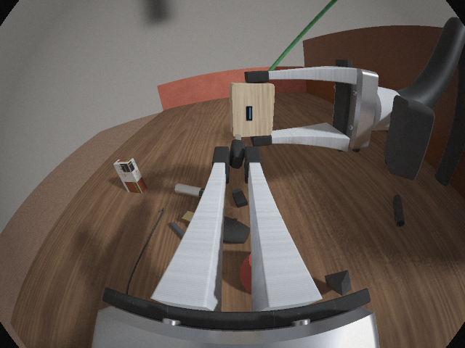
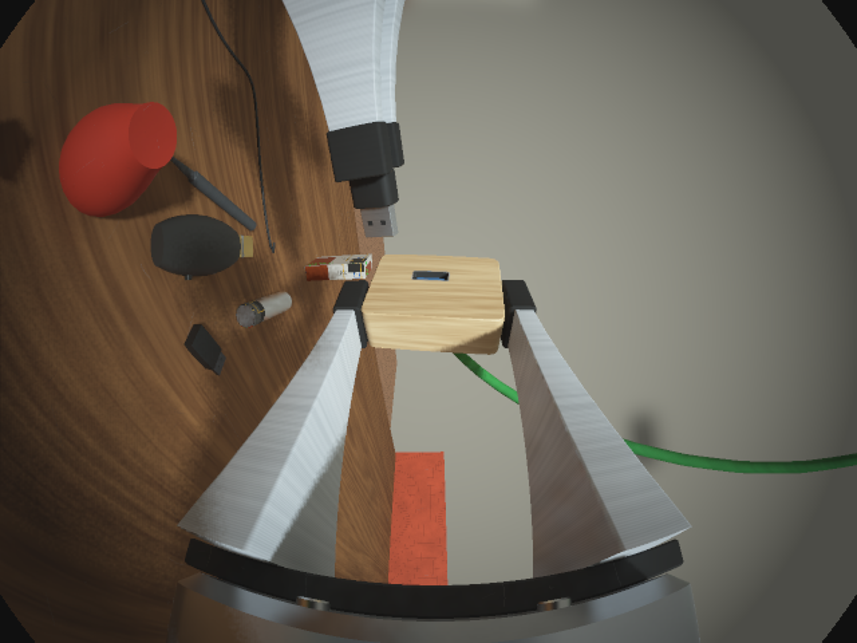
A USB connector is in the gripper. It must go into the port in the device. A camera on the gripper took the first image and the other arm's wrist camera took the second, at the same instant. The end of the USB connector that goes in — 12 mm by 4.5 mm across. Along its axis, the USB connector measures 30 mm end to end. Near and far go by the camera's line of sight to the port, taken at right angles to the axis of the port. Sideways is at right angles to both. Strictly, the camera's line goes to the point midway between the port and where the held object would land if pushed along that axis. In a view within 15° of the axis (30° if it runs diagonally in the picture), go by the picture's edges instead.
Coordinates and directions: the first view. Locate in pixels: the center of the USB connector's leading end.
(236, 140)
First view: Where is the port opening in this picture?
(249, 113)
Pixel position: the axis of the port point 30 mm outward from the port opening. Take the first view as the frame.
(259, 124)
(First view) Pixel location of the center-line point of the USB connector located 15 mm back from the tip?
(236, 150)
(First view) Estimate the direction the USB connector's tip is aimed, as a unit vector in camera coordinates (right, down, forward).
[0.02, -0.65, 0.76]
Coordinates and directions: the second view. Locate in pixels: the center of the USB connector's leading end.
(381, 235)
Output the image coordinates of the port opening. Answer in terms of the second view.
(430, 275)
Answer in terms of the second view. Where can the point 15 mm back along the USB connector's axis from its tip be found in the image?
(375, 196)
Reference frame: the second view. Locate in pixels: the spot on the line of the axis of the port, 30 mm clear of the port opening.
(428, 195)
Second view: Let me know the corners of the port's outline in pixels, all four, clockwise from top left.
(414, 271), (448, 272), (447, 280), (412, 279)
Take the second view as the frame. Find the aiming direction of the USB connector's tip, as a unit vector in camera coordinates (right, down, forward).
[0.11, 0.82, 0.56]
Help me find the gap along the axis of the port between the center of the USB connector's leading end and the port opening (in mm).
9.3
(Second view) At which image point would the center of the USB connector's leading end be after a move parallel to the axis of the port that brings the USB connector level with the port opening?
(384, 256)
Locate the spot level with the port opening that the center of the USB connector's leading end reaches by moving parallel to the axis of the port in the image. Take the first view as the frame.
(234, 136)
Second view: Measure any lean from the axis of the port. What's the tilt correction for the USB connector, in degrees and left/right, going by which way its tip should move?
4° left
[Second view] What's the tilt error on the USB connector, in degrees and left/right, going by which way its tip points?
4° right
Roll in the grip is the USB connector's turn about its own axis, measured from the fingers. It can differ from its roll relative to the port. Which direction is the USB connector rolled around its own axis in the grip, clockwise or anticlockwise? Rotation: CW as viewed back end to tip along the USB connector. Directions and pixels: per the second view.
Clockwise
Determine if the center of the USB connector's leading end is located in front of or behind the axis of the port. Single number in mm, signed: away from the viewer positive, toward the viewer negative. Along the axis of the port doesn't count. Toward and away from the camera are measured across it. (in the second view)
15.8
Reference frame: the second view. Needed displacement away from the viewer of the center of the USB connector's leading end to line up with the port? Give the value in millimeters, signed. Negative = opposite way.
-15.8
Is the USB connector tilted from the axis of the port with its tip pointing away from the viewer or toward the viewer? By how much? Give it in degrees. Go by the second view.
11° toward
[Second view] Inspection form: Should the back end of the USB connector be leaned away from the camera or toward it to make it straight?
The back end should be leaned 11° toward the camera.
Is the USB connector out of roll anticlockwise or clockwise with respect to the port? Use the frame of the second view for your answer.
Clockwise
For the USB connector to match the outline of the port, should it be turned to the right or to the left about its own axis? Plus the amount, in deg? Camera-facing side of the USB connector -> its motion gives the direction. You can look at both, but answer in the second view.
11° right
